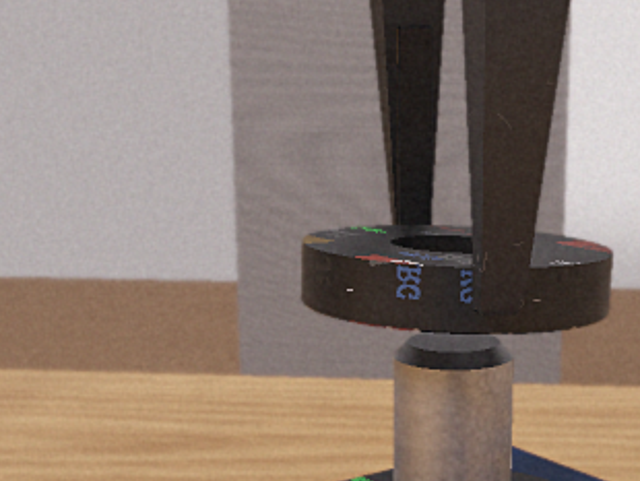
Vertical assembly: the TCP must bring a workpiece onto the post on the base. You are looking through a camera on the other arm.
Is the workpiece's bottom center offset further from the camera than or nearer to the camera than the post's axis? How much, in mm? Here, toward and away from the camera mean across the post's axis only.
0.1 mm nearer

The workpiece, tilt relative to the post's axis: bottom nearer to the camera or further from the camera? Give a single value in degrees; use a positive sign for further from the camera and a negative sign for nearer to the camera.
-2

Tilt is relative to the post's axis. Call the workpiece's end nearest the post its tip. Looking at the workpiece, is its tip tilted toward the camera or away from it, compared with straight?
toward

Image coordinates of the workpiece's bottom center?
x=454, y=304

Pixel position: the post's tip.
x=453, y=340

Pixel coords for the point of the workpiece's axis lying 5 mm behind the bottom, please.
x=455, y=268

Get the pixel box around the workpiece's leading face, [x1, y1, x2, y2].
[301, 279, 607, 335]

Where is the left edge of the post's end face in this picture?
x=407, y=340

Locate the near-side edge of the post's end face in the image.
x=453, y=352

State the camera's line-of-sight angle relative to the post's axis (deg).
76

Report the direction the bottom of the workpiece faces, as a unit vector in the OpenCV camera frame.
[-0.03, 0.97, 0.24]

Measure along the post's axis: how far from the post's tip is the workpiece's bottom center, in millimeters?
5.2 mm

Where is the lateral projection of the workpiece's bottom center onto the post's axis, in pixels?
x=453, y=304

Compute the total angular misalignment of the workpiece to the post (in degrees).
3
